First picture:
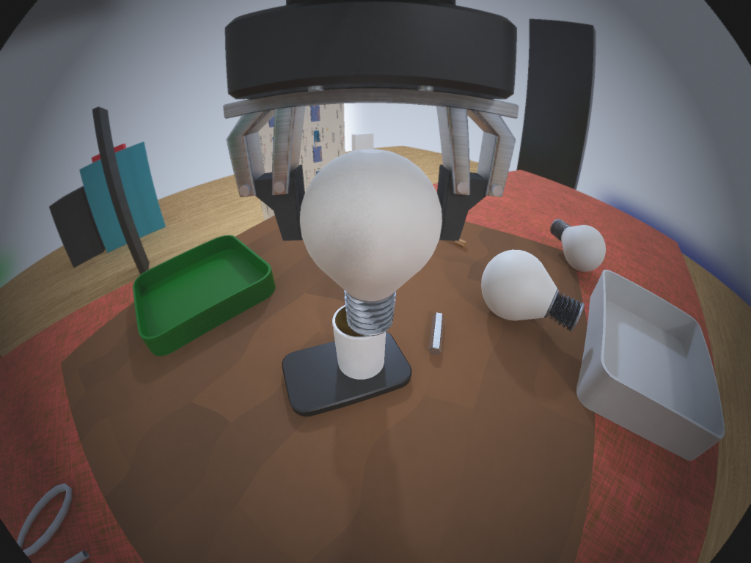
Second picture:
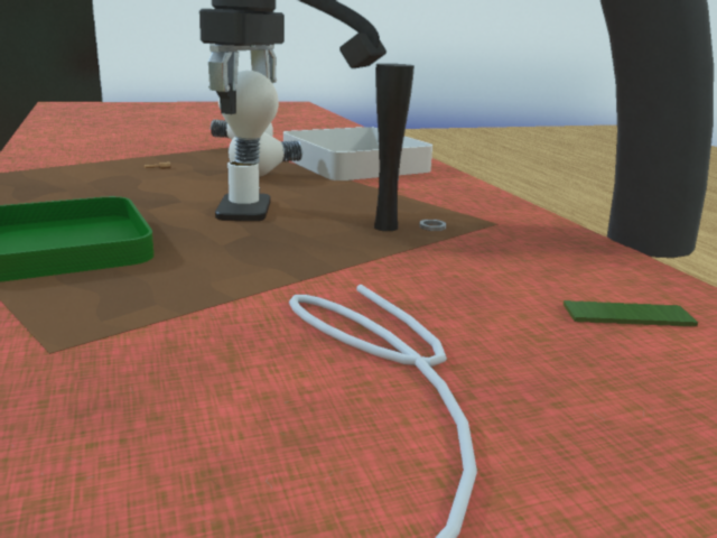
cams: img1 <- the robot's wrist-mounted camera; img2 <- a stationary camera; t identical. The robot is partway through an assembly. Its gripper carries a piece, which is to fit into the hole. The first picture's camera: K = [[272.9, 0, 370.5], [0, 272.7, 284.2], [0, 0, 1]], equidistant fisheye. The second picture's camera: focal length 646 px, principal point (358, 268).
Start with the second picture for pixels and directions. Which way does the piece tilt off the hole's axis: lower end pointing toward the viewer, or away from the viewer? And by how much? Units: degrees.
Away, 1 degree
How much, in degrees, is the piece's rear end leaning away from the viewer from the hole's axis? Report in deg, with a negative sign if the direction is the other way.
-1
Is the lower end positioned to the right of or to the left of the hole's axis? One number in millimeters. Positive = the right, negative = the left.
3.9
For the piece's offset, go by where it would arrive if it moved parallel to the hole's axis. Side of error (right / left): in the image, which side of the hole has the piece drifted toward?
Right
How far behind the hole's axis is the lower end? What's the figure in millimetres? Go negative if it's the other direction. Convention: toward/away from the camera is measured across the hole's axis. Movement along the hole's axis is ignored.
4.6
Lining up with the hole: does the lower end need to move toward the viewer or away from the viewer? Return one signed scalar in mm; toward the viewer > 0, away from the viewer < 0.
4.6
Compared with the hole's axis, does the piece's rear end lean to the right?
Yes
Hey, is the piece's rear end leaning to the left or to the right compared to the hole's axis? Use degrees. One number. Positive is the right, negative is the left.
3
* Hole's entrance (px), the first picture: (359, 318)
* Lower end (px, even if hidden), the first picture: (369, 319)
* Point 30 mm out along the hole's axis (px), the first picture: (357, 274)
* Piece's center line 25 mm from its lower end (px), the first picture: (370, 284)
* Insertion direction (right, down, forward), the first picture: [0.00, 0.80, 0.60]
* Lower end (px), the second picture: (247, 161)
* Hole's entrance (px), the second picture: (243, 163)
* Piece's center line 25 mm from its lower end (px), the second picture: (247, 136)
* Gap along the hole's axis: 0.8 mm
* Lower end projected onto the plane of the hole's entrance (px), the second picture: (247, 162)
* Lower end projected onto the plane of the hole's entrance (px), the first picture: (369, 320)
